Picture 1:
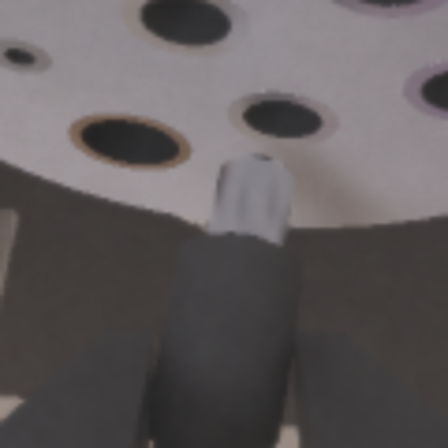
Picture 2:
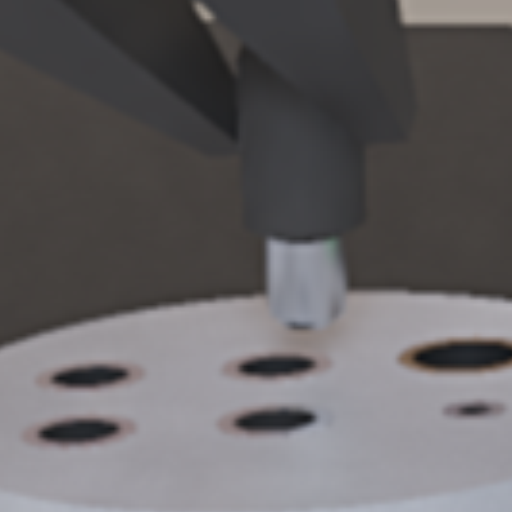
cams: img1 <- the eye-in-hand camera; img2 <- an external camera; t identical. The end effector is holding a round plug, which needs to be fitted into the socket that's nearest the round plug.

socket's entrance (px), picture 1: [282, 119]
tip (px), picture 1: [259, 167]
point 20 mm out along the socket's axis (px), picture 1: [267, 260]
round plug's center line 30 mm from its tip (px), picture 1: [220, 380]
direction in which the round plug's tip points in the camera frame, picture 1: [0.17, -0.86, 0.48]
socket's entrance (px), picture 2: [276, 366]
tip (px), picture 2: [308, 320]
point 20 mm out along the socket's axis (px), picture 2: [268, 219]
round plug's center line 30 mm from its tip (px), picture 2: [300, 101]
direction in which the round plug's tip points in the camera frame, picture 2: [0.09, 0.91, 0.41]
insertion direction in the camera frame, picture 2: [0.09, 0.94, 0.34]
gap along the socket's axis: 5.2 mm
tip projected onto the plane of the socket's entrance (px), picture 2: [310, 358]
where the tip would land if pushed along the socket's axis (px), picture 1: [263, 133]
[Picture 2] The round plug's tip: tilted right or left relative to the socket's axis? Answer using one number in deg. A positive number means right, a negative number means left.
-1
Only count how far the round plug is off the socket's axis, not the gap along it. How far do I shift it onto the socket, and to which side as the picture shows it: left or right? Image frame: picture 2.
4.5 mm to the left
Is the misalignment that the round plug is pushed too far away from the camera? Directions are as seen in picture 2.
Yes
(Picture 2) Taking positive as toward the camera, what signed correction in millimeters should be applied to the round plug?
+2.7 mm
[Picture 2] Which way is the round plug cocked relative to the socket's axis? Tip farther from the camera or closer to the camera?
farther
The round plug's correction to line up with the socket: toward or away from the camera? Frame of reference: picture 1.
Toward
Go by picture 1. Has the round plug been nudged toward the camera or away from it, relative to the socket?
Away from it
